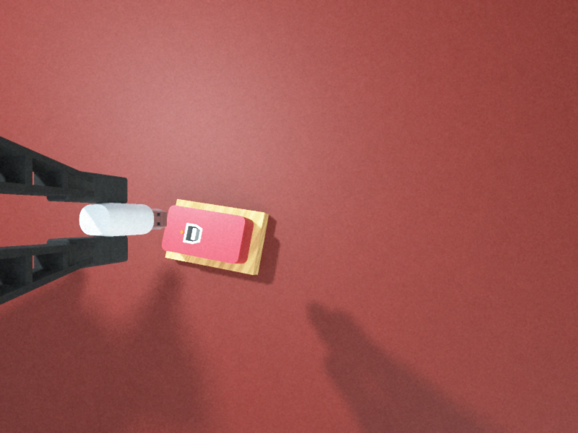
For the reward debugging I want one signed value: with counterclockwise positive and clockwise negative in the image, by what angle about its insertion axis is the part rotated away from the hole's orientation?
9°
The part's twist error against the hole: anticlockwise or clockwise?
The twist error is anticlockwise.
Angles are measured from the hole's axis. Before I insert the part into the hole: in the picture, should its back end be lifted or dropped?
Lifted
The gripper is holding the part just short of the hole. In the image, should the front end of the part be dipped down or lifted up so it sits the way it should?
down
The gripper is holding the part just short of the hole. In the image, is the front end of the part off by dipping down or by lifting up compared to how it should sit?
up
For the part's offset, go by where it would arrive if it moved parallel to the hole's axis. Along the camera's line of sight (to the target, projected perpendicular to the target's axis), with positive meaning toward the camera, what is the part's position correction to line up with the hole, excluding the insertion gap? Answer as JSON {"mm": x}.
{"mm": -14}
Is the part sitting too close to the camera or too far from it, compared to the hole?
Too close
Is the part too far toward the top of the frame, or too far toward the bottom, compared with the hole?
Too far toward the top
